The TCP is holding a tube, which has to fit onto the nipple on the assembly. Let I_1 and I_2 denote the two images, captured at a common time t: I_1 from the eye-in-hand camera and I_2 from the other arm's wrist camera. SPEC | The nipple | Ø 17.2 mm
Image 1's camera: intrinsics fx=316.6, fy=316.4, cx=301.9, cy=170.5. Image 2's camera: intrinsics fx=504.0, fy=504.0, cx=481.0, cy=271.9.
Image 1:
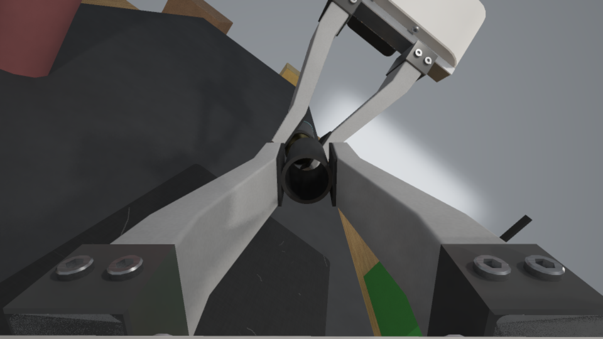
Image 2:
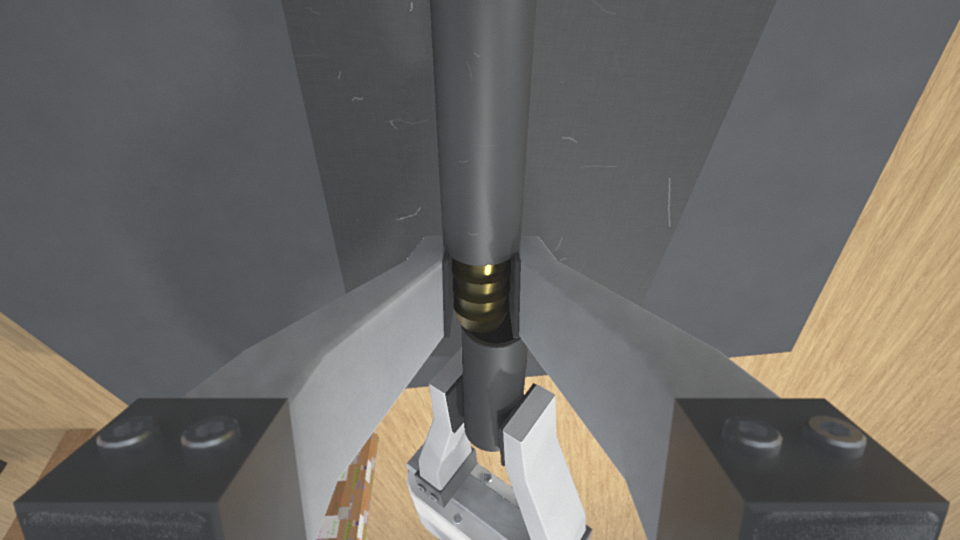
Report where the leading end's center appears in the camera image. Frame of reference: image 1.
(306, 155)
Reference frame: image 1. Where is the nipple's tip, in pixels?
(299, 153)
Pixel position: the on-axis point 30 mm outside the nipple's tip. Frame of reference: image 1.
(297, 163)
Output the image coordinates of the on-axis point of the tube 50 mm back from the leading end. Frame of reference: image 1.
(306, 176)
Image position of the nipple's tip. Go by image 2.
(481, 317)
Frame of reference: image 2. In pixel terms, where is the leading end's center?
(495, 321)
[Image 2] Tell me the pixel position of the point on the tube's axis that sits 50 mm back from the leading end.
(492, 419)
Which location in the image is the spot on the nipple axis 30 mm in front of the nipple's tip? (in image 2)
(480, 380)
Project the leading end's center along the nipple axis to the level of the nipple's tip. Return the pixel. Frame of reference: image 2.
(495, 320)
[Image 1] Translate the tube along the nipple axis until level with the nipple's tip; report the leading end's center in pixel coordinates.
(306, 155)
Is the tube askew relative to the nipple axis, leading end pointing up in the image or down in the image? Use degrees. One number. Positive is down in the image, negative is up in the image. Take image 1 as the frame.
0
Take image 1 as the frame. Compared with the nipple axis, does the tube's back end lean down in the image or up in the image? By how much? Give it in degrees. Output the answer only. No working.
0°
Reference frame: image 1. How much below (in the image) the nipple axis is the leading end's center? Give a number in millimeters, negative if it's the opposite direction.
+1
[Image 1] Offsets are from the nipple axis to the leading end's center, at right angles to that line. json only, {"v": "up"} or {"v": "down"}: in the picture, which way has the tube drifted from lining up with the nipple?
{"v": "down"}
